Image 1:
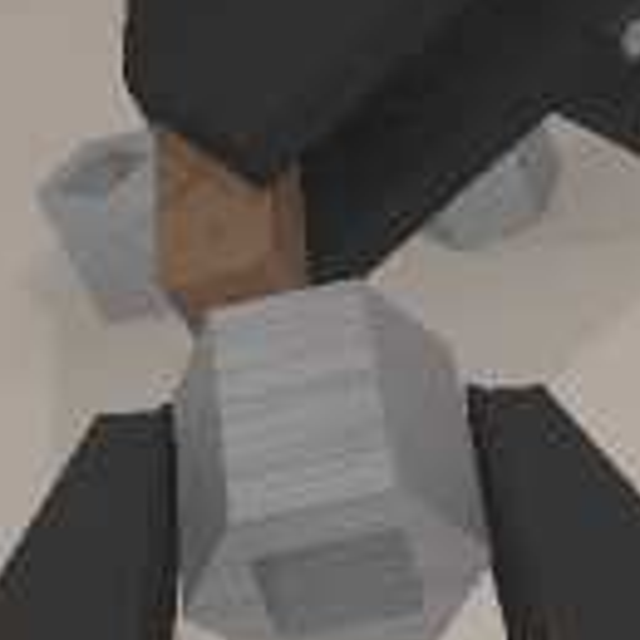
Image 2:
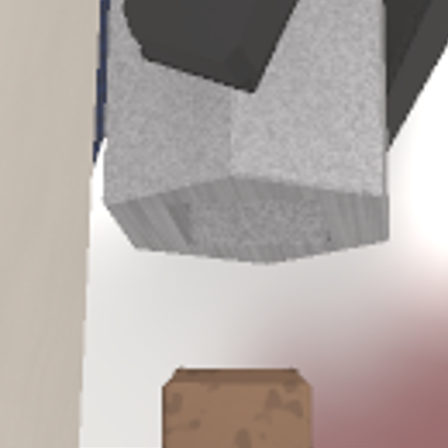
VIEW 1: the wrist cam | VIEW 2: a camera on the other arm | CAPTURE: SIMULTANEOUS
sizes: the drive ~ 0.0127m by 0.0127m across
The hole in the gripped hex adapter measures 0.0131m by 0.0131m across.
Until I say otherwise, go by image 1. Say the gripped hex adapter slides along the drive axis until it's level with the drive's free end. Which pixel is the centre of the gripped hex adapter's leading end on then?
[300, 277]

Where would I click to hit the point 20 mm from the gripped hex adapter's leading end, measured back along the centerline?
[334, 552]

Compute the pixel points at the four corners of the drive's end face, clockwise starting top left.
[165, 286], [265, 257], [301, 322], [204, 348]

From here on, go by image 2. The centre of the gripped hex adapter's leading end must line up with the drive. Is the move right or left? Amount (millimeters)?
left, 1.4 mm

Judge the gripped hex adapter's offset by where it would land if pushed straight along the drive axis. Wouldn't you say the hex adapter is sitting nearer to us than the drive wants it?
Yes

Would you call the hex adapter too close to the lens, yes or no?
Yes

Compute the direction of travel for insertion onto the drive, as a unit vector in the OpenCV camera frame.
[0.00, 0.93, -0.38]

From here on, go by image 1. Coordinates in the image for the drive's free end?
[234, 304]

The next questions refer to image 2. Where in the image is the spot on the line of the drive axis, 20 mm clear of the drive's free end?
[235, 173]

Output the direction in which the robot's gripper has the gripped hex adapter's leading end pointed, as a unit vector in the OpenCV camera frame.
[-0.01, 0.95, -0.33]

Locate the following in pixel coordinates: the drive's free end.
[235, 381]

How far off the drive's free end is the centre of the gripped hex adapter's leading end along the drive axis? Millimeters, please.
12.2 mm

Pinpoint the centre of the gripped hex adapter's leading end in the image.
[250, 224]

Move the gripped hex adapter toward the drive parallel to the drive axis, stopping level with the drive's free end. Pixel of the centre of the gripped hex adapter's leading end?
[251, 359]

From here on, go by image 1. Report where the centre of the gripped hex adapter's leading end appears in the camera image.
[308, 373]

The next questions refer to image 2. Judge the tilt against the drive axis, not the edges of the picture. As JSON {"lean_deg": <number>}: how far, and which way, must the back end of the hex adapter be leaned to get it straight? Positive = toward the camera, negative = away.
{"lean_deg": -3.2}

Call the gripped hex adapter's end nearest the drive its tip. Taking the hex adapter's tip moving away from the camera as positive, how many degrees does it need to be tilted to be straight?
-3.2°

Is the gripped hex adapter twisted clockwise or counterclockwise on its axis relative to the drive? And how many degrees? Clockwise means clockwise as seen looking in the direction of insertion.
clockwise, 8.7°

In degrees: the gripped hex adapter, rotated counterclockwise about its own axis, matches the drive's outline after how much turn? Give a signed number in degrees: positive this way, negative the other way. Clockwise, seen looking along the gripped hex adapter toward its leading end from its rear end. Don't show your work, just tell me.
8.7

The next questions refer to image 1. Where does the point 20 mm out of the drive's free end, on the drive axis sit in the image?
[240, 469]

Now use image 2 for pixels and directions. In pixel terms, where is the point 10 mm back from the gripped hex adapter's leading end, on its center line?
[251, 117]

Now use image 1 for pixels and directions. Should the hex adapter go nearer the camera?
No

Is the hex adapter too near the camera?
Yes
